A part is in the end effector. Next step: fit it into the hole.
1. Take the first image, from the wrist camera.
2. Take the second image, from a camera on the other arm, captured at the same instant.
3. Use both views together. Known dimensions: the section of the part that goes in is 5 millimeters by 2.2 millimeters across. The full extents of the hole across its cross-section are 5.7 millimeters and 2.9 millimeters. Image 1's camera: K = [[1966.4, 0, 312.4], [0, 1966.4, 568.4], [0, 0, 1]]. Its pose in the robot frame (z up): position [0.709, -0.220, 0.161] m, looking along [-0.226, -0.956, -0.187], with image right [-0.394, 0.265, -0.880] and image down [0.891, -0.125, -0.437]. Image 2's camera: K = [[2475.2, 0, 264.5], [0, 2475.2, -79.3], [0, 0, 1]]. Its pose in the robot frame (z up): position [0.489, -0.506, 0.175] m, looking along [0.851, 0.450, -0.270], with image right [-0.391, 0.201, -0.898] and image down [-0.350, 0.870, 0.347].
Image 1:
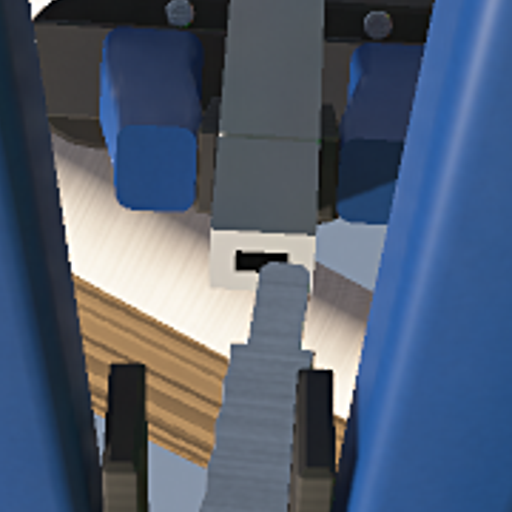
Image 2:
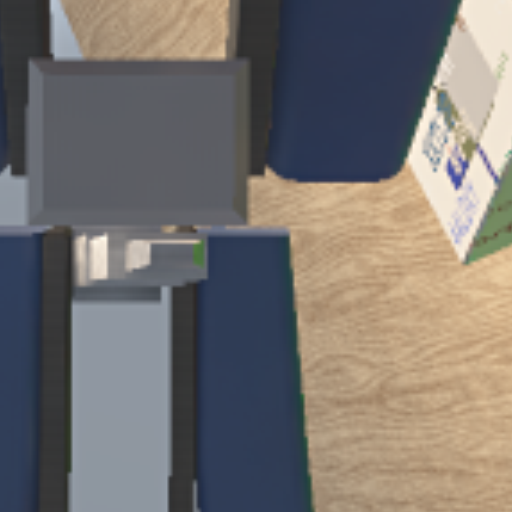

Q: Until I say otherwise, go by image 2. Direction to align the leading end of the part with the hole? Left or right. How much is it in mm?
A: 3 mm left
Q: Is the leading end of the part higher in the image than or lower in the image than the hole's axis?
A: lower
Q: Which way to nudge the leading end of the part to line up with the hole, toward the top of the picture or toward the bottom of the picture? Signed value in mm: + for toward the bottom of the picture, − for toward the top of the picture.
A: -9
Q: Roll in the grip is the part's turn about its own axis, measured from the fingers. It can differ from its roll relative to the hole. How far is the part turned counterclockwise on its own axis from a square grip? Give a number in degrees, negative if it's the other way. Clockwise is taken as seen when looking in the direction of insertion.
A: 0
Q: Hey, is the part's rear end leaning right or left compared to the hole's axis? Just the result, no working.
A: left
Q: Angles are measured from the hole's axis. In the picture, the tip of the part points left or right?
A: right
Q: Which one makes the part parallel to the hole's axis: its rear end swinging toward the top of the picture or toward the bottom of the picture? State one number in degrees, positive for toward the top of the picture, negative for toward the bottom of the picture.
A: 4
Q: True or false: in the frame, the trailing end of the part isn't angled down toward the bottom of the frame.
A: False
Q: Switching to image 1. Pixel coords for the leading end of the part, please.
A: [286, 268]
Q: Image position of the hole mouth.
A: [261, 262]
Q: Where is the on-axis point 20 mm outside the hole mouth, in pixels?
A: [253, 397]
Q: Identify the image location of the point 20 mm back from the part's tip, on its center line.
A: [265, 401]
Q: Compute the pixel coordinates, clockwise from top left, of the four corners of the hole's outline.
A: [235, 250], [289, 253], [287, 274], [234, 271]
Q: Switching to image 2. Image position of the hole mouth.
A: [138, 130]
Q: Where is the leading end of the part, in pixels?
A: [172, 253]
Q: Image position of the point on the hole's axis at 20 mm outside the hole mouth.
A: [138, 127]
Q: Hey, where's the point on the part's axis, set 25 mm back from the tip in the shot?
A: [147, 258]
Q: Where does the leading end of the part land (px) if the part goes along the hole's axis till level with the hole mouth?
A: [174, 263]
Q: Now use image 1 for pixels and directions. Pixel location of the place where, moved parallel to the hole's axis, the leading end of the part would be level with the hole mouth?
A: [290, 196]
